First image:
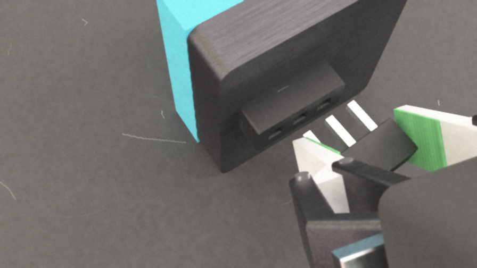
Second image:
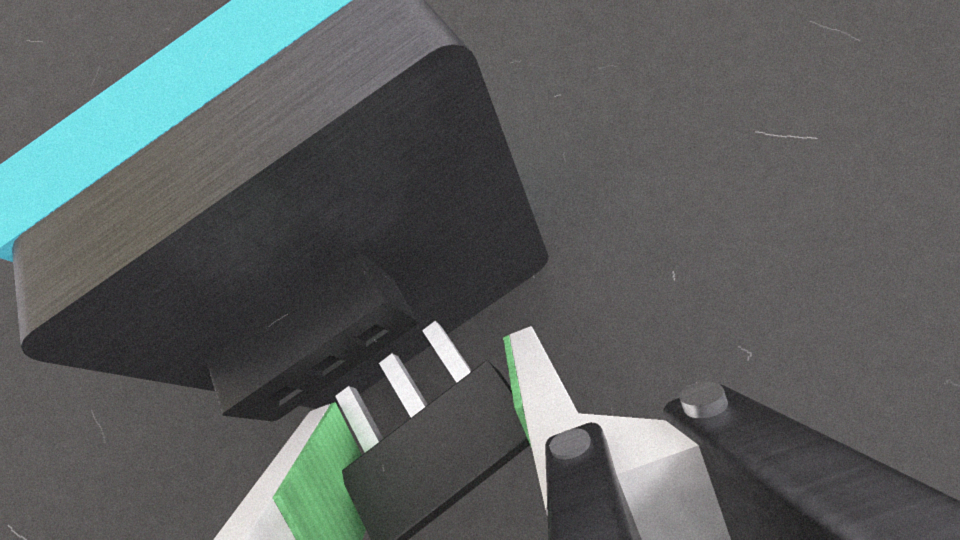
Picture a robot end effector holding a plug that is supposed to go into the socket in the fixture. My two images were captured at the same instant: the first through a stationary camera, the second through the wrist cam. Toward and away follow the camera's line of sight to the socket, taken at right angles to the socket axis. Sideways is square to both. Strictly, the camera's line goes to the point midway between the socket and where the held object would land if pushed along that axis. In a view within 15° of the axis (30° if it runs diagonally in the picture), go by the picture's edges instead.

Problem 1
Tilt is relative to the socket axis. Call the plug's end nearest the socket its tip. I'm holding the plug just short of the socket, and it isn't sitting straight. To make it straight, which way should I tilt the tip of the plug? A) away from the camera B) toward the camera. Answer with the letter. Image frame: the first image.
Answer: A
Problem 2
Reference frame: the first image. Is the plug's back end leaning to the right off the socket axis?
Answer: yes
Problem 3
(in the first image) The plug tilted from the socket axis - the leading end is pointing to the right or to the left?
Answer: left
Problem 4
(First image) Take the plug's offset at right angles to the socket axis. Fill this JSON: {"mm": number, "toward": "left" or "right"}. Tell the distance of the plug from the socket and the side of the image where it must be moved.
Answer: {"mm": 8.5, "toward": "left"}
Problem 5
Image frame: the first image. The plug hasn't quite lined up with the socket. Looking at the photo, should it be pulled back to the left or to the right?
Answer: It should be pulled back to the left.
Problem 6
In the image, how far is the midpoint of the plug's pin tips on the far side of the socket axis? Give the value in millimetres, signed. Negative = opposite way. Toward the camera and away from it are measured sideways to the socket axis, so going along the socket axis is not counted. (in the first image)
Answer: +9.4
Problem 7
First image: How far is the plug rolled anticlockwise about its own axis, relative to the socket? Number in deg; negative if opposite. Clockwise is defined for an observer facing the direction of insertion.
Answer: -2
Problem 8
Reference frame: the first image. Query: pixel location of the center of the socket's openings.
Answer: (300, 117)
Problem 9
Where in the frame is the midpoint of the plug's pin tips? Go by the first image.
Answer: (327, 119)
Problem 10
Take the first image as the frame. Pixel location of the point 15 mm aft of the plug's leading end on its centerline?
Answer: (351, 146)
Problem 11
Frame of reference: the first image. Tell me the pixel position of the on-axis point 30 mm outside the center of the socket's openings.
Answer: (345, 177)
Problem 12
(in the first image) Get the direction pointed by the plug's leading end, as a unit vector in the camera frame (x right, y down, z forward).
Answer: [-0.60, -0.74, 0.30]
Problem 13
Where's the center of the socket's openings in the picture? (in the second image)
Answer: (326, 366)
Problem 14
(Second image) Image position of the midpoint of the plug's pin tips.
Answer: (388, 359)
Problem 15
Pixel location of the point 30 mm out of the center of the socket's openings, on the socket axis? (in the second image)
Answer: (381, 495)
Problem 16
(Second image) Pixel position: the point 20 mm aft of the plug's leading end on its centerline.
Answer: (434, 435)
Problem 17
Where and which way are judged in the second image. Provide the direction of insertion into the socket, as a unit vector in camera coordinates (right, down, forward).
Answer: [-0.50, -0.74, 0.44]
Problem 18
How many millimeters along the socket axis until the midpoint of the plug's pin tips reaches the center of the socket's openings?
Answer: 4.8 mm
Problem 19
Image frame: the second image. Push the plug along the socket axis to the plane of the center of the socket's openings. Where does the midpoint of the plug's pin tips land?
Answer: (380, 342)
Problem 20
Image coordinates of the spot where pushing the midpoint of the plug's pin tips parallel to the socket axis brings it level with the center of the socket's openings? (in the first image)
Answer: (321, 110)
